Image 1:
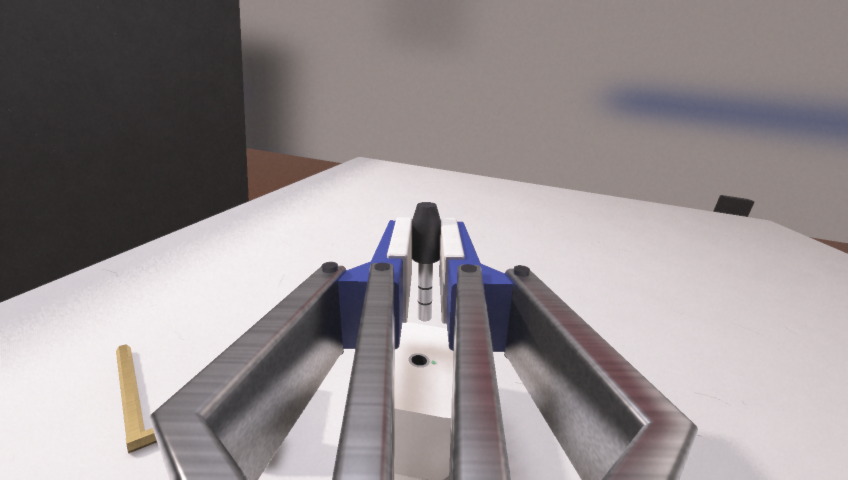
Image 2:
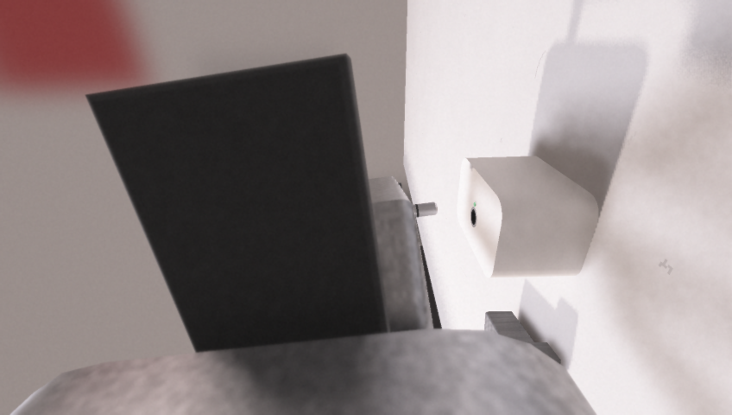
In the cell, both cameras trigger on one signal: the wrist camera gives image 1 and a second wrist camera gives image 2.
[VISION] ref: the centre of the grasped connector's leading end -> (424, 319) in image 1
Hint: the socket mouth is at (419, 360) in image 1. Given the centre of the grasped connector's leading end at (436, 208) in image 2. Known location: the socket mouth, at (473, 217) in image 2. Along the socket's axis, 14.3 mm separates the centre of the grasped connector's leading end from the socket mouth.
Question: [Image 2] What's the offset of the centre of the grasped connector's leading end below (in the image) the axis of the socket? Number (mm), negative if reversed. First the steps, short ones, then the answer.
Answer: Tip at (436, 208), socket at (473, 217)
Gap along the axis ≈ 14.3 mm
Pushed straight in, it lands at (467, 207)
Its miss has a component of 9.9 px up in the image
Scale that way ≈ 2.18 px/mm
Offset = 9.9 / 2.18 = 4.5 mm
Answer: -4.5

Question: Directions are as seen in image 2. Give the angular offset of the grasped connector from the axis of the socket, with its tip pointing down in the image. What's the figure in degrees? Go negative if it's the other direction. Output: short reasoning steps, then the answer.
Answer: Tip at (436, 208)
10 mm back along its center line: (415, 210)
If it were straight, that would be at (415, 208)
The difference has a component of 2.1 px down in the image
At about 2.1 px/mm, that's 2.1 / 2.1 = 1.0 mm
Its back end leans asin(1.0 / 10) = 6° that way, so its tip points up in the image
Answer: -6

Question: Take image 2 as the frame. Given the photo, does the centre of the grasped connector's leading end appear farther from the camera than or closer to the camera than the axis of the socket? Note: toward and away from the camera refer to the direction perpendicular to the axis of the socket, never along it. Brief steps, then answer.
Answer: Image 2: tip at (436, 208), socket at (473, 217)
Image 1: tip at (424, 319), socket at (419, 360)
Let g be the gap along the axis, d the offset away from image 2's camera, and s the offset downward in image 2
s ≈ -4.5 mm
In image 2 it looks 16.4 mm out along the axis: 0.96 g + 0.29 d = 16.4
In image 1 it looks -0.2 mm across the axis (right is positive): -0.45 d - 0.89 s = -0.2
Solving: g = 14.3 mm, d = 9.3 mm
Answer: farther
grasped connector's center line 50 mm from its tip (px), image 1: (426, 212)
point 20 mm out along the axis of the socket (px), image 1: (424, 321)
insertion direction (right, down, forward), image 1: [-0.12, 0.92, 0.36]
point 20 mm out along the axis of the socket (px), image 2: (428, 218)
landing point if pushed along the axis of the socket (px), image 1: (420, 345)

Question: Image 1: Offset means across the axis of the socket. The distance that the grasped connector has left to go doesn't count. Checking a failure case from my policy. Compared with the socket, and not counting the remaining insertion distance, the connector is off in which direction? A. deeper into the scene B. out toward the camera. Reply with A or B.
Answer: A

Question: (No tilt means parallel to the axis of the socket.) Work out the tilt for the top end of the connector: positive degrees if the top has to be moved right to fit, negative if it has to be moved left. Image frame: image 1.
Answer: +6°

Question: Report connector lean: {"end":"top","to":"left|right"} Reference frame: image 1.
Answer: {"end":"top","to":"left"}
